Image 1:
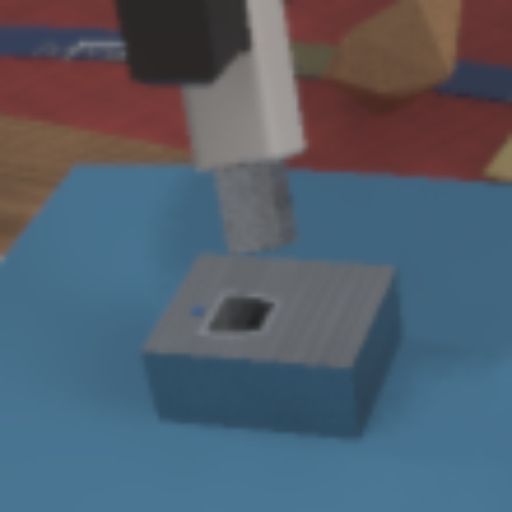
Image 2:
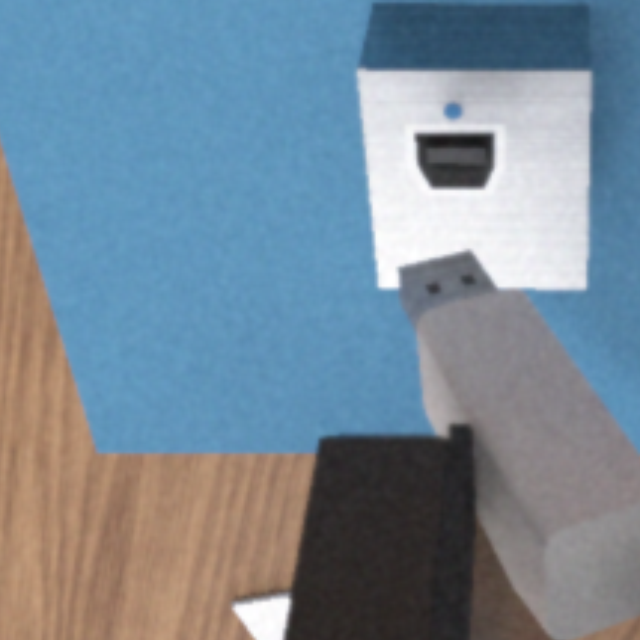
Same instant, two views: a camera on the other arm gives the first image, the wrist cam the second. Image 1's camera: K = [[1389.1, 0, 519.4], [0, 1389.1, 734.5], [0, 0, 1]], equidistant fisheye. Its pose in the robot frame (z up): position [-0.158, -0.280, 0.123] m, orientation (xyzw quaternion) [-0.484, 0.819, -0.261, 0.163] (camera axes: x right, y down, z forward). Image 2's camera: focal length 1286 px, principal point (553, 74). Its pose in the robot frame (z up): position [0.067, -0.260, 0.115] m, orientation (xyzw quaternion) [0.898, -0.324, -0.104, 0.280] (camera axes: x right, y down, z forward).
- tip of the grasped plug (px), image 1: (265, 247)
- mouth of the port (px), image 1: (241, 315)
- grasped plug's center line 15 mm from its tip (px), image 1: (247, 139)
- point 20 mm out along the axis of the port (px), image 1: (220, 198)
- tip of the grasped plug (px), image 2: (436, 286)
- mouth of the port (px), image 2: (456, 160)
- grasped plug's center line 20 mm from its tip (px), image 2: (503, 398)
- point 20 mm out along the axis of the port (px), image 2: (441, 290)
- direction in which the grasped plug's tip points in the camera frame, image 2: [-0.38, -0.37, 0.85]
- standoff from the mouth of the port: 13 mm
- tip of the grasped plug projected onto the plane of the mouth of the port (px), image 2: (445, 202)
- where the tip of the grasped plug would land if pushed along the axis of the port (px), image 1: (278, 323)
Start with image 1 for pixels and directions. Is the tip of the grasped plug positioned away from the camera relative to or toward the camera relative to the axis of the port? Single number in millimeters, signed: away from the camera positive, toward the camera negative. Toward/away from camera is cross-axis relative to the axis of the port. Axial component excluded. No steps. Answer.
-4
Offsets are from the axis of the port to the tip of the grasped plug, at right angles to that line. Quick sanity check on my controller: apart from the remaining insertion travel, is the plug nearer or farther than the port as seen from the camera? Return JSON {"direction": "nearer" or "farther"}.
{"direction": "nearer"}
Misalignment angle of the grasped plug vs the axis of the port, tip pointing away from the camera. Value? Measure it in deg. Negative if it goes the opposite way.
-25
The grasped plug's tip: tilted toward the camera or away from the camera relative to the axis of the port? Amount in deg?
25° toward
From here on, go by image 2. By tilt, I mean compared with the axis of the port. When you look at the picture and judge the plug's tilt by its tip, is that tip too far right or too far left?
The tip is too far left.
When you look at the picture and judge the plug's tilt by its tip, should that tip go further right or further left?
The tip should go further right.
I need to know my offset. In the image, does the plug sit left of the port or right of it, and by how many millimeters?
Left of it, 1 mm
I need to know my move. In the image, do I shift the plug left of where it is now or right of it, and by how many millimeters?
Right of it, 1 mm
